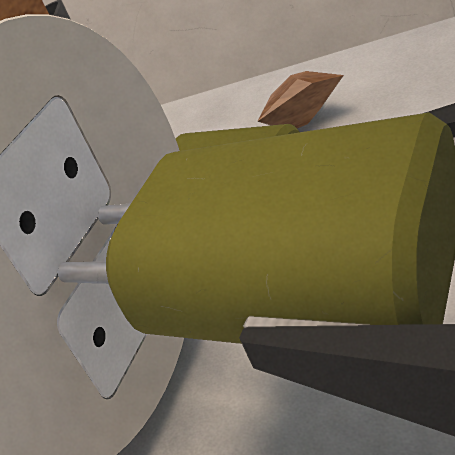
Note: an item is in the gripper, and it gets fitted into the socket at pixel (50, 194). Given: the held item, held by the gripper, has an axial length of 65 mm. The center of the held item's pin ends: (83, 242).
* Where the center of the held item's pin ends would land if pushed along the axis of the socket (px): (75, 242)
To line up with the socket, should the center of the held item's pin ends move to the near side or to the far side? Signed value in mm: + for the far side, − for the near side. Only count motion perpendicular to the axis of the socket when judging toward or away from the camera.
-7.3
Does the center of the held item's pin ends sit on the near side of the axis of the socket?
No
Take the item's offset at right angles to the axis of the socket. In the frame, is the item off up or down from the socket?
down
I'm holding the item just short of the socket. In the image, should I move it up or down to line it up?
up
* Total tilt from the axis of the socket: 0.0°
